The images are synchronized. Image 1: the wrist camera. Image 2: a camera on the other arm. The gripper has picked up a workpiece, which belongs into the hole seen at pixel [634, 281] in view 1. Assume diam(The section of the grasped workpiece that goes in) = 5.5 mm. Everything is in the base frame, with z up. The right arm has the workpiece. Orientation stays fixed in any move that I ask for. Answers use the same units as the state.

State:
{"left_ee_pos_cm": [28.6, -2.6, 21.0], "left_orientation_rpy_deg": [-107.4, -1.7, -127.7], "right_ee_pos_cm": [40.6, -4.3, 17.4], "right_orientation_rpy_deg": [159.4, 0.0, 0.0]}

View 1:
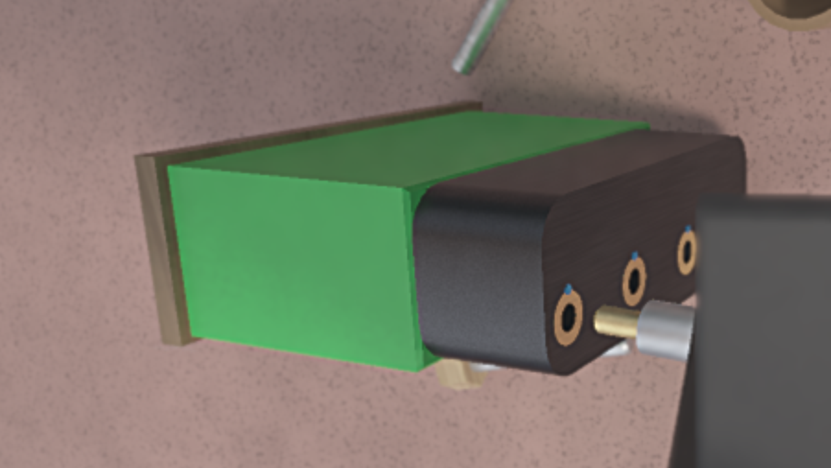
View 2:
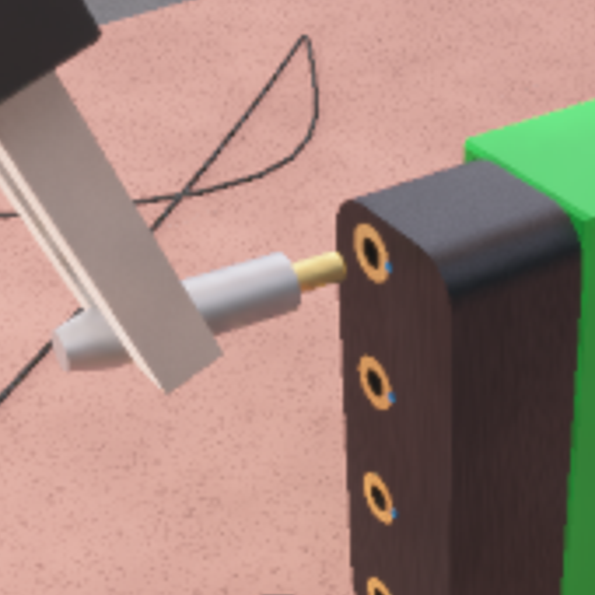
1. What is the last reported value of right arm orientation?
[159.4, 0.0, 0.0]
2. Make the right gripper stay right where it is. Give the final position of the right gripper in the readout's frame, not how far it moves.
[40.6, -4.3, 17.4]
